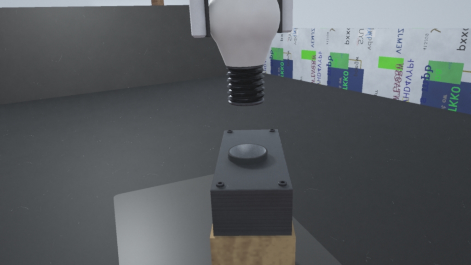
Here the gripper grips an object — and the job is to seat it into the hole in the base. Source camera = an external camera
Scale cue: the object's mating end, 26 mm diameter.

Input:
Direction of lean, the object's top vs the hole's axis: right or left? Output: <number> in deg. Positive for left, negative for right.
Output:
0
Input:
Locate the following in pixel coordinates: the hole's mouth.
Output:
(247, 150)
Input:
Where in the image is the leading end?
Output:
(246, 101)
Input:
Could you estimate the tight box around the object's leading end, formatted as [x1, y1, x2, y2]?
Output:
[229, 97, 263, 106]
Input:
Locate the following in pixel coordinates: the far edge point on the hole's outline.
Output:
(247, 144)
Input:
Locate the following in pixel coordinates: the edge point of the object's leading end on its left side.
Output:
(229, 102)
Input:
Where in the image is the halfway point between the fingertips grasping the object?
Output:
(243, 34)
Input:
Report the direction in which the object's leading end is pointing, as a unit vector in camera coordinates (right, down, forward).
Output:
[0.04, 0.94, 0.32]
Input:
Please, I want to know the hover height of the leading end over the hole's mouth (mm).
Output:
36.6 mm
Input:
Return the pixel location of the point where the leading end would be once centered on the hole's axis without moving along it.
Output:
(246, 101)
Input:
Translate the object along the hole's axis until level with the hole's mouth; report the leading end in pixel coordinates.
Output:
(247, 150)
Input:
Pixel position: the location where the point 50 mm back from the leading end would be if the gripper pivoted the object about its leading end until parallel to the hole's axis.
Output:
(244, 26)
